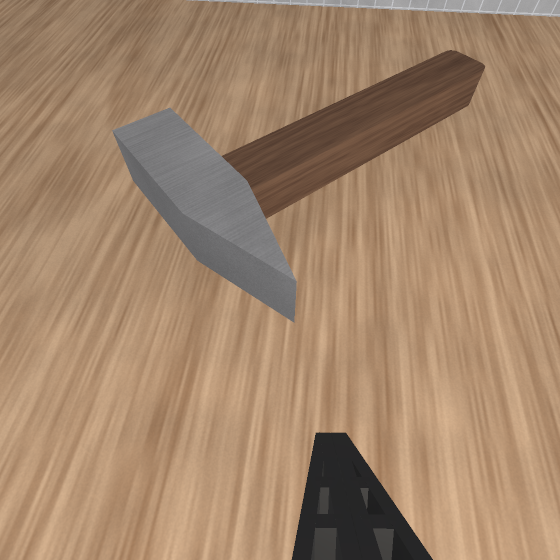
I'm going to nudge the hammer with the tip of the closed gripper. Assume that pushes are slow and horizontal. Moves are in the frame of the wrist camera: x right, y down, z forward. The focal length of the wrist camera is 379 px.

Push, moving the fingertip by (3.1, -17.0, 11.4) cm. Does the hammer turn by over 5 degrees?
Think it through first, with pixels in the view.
The push goes from (330, 439) to (356, 77).
In the view, it goes mostly up.
The center of mass is at (215, 190). Projected to the push's height, it's at (213, 181).
The push's line passes right of the center of mass.
Pushing up, right of the center of mass, turns it counterclockwise.
Answer: Yes.

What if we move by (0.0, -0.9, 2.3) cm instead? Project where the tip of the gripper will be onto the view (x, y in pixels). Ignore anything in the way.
(322, 386)
